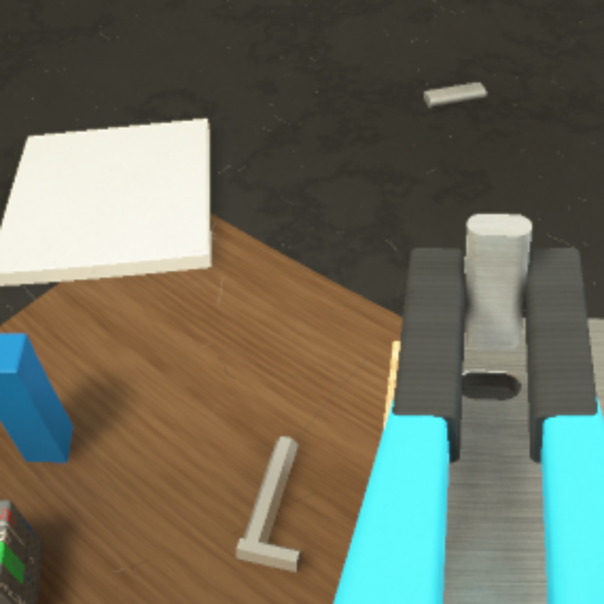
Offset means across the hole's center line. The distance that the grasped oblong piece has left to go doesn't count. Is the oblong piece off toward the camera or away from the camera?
away from the camera
